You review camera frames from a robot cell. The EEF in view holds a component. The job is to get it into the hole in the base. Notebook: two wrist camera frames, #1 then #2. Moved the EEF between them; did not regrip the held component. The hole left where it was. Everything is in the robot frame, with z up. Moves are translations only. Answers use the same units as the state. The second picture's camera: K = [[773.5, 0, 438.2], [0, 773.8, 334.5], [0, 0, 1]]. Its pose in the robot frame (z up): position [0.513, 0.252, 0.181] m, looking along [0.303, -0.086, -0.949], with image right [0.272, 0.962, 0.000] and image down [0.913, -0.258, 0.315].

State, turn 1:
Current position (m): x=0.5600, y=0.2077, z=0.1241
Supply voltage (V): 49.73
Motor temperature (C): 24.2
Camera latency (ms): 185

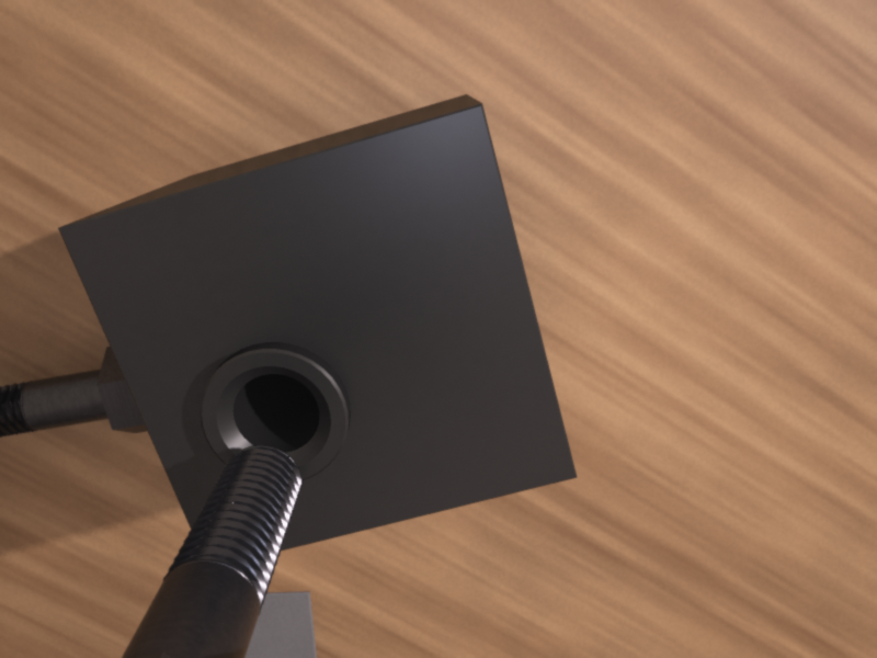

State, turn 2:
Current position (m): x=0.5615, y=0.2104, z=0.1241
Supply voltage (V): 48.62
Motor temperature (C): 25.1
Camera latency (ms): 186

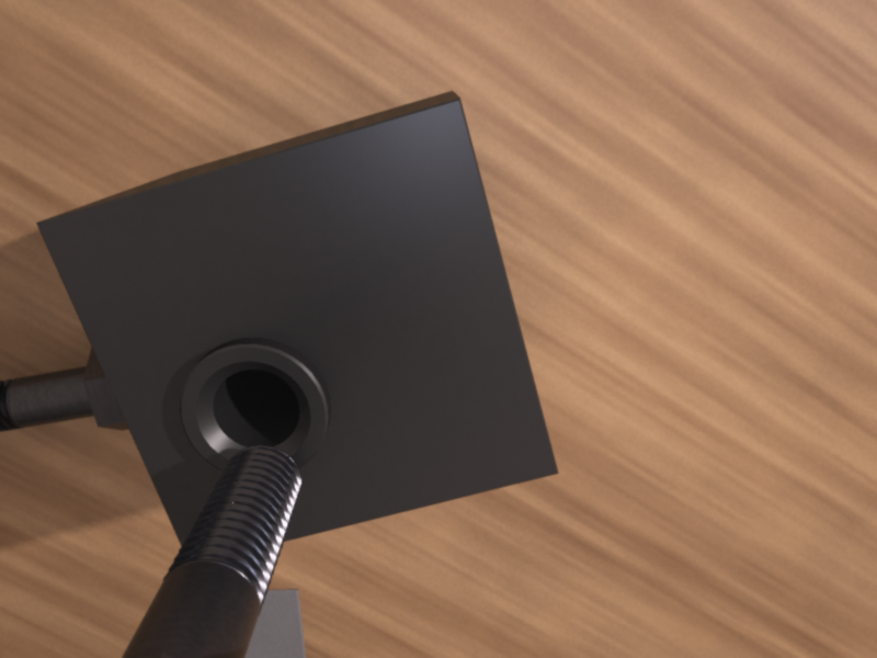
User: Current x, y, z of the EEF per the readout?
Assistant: x=0.5615, y=0.2104, z=0.1241
